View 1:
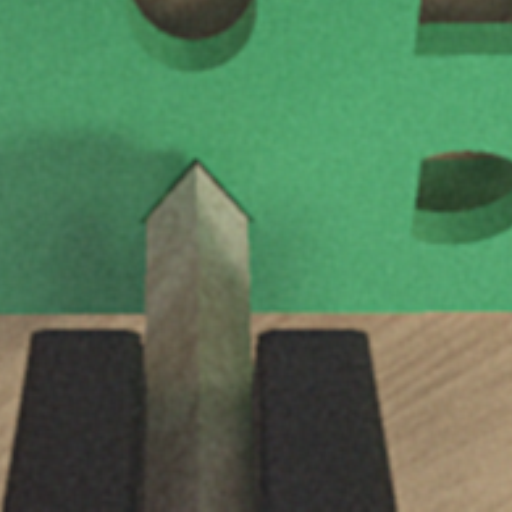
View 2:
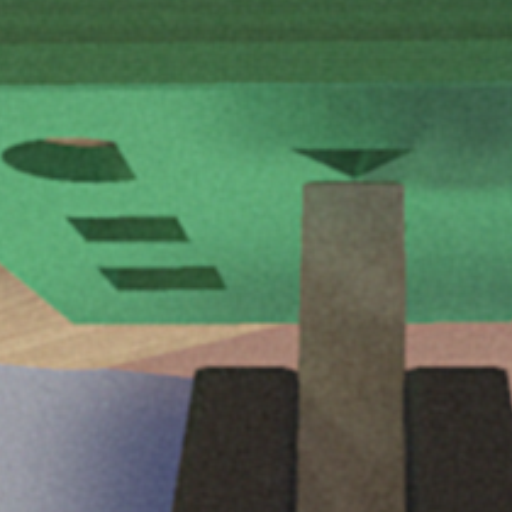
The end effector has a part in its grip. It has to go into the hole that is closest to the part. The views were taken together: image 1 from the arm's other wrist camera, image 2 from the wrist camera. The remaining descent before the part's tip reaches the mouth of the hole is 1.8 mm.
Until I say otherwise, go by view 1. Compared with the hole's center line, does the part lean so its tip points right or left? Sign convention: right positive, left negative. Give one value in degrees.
-1

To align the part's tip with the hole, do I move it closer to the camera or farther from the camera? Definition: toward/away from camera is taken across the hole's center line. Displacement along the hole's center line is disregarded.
Farther

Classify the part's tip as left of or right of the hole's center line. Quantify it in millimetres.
0.0 mm

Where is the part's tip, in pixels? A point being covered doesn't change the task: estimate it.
(197, 196)

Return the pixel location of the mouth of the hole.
(196, 201)

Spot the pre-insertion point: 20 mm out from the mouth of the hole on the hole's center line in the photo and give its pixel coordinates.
(195, 385)

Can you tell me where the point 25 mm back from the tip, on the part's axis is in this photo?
(199, 440)

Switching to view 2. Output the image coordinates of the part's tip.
(353, 187)

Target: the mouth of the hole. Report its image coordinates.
(353, 159)

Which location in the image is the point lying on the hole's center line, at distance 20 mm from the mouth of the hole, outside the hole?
(354, 378)

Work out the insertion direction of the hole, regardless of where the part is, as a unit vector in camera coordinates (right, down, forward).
[0.00, -0.90, 0.44]

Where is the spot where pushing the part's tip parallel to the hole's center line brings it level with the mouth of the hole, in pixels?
(353, 168)

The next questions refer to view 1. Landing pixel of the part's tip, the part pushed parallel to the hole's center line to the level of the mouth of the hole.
(197, 181)
